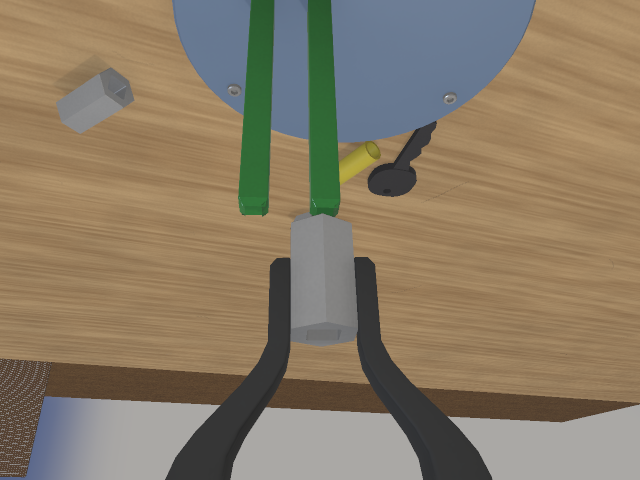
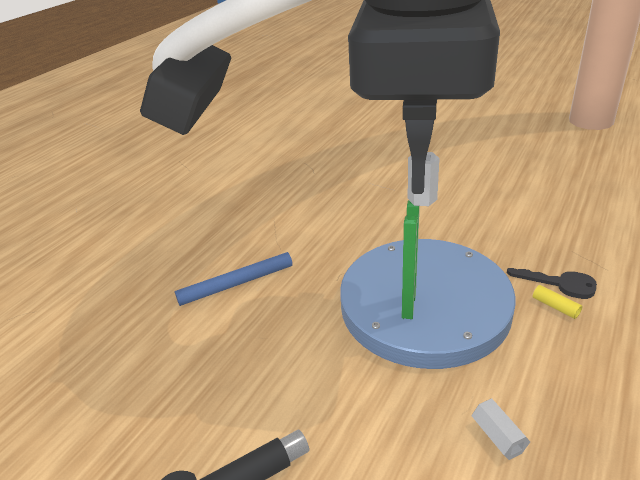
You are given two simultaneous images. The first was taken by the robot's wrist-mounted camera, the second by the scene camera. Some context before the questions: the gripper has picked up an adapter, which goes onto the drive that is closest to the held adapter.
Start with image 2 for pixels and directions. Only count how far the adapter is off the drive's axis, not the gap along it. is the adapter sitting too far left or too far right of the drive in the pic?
too far right
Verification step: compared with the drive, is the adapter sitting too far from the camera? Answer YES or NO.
NO
